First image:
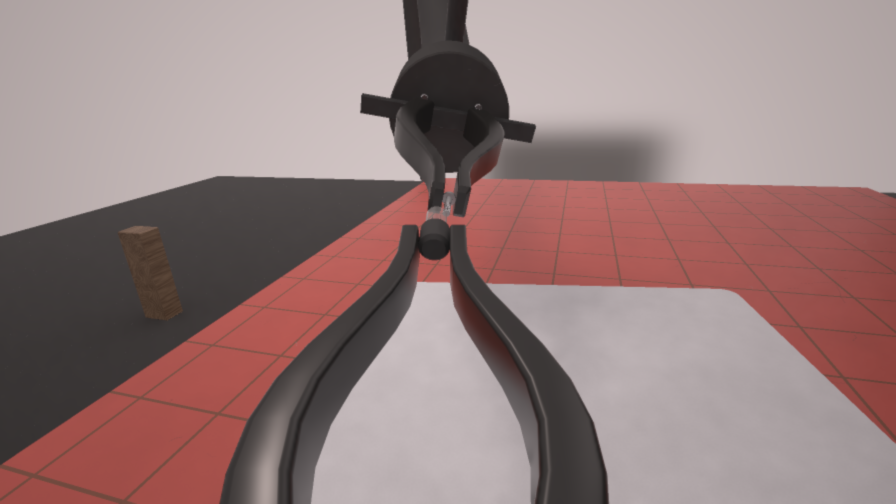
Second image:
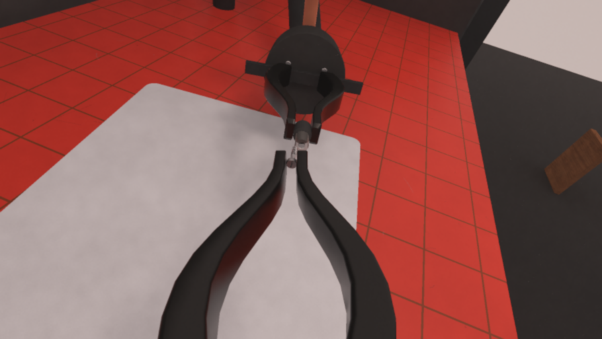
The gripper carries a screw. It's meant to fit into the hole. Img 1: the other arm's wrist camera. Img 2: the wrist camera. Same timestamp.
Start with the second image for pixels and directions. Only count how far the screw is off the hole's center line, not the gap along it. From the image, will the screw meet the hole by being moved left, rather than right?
No
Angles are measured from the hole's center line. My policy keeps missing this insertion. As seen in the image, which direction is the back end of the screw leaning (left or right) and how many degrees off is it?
Left, 3 degrees
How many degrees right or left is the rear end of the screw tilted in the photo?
3° left.
